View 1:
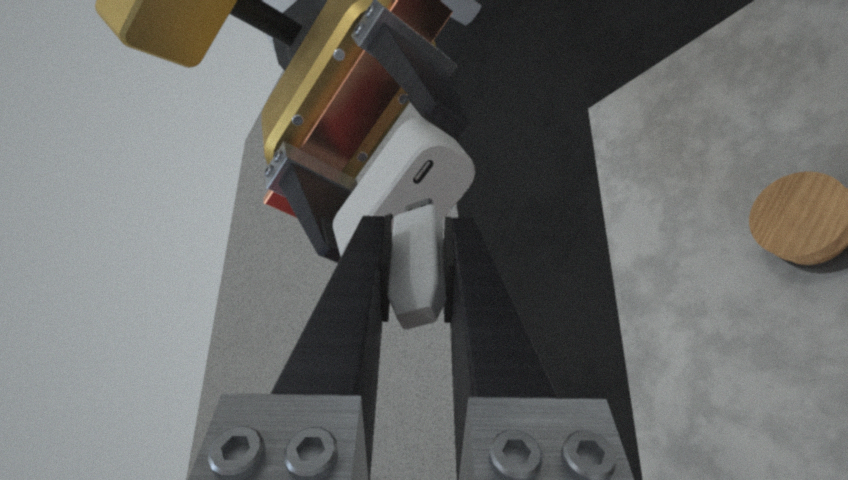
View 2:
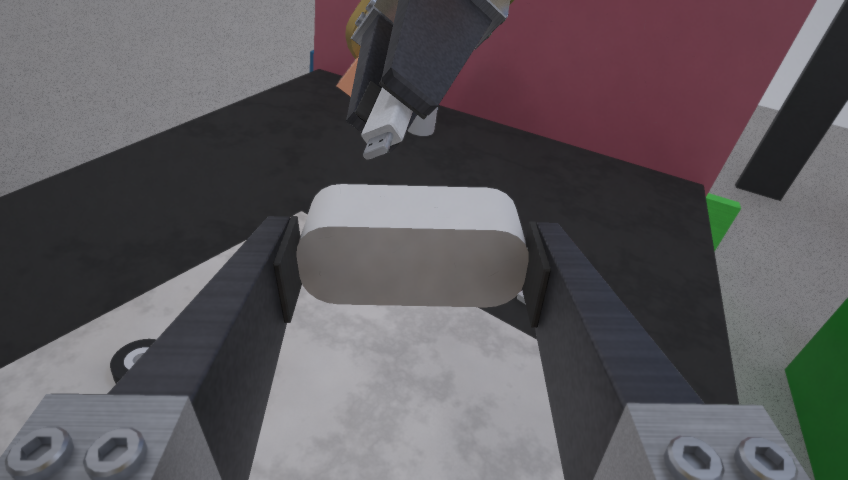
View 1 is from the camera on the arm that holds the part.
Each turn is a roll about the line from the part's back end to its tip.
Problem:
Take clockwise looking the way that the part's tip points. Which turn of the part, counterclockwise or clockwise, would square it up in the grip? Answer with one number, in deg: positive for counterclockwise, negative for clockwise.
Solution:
-22

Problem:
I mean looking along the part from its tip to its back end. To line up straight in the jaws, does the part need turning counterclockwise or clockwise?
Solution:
Counterclockwise

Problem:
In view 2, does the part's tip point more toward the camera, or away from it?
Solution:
Toward

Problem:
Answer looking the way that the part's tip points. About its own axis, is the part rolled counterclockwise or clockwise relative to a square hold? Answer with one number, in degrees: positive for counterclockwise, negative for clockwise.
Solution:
22

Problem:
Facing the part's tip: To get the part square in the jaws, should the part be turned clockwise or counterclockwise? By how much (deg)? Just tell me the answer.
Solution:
22° counterclockwise
